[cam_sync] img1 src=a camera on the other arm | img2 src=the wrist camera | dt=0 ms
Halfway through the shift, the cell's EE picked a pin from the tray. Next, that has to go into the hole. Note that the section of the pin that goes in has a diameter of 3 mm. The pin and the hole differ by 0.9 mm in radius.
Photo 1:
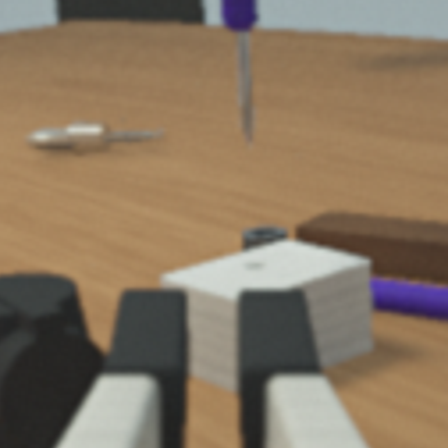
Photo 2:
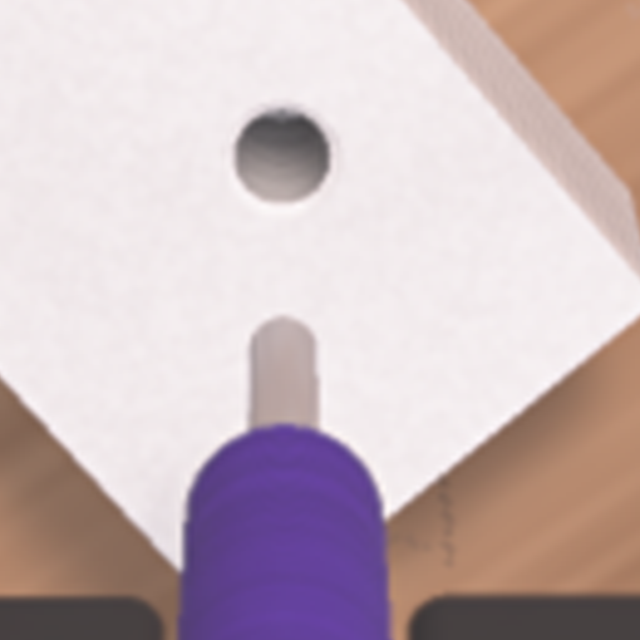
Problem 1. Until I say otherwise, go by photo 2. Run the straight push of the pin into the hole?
Yes. It's lined up and straight, so push it straight in.
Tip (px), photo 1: (249, 148)
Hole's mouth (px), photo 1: (255, 264)
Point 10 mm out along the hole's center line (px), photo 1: (252, 220)
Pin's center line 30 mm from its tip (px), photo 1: (239, 8)
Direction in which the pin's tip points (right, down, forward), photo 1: [0.07, 0.94, 0.33]
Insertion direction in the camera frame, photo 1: [0.08, 0.94, 0.33]
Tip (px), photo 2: (283, 320)
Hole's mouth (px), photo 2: (282, 160)
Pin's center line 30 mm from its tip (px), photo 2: (284, 544)
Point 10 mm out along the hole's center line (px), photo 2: (282, 214)
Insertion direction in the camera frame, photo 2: [0.00, -0.37, 0.93]
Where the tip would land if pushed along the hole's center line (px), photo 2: (282, 168)
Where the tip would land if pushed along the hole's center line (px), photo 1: (257, 264)
